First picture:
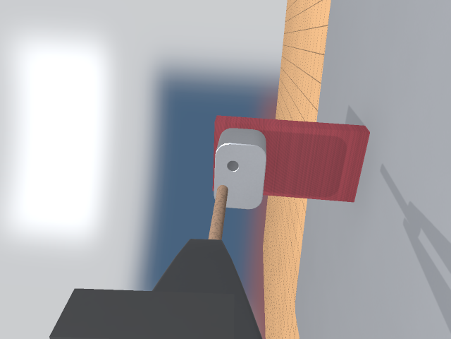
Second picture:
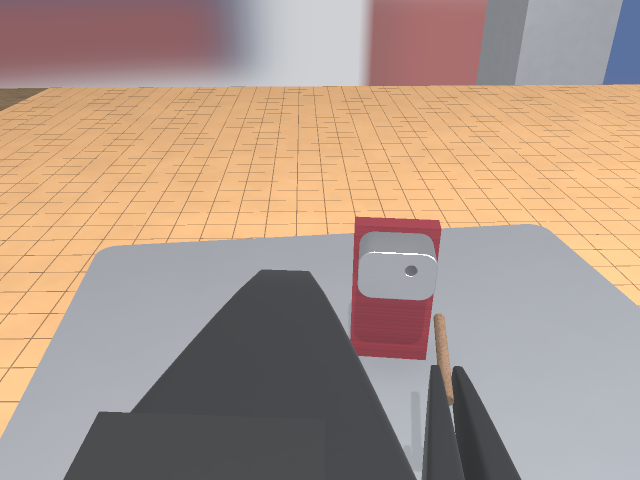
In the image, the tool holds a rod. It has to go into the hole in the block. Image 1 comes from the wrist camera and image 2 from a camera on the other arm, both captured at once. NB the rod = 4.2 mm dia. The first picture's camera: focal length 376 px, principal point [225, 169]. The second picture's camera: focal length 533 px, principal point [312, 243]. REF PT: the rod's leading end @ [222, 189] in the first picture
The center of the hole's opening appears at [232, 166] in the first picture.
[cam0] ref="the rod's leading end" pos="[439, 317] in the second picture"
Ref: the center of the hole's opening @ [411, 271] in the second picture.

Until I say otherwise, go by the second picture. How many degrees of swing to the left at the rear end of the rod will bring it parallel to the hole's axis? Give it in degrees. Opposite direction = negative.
-3
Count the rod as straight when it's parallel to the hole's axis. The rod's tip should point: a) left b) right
a
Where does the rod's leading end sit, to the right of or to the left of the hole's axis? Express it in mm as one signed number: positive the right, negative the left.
+8.5
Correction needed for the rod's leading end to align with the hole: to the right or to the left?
left
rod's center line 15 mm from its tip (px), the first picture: [219, 212]
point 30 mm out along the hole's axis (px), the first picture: [228, 197]
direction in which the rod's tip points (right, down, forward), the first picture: [0.08, -0.48, 0.87]
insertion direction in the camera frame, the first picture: [0.08, -0.44, 0.89]
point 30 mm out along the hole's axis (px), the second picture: [415, 308]
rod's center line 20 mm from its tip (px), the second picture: [442, 350]
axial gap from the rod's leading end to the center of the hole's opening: 38.5 mm
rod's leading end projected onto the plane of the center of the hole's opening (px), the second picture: [430, 268]
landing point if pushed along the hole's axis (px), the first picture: [230, 150]
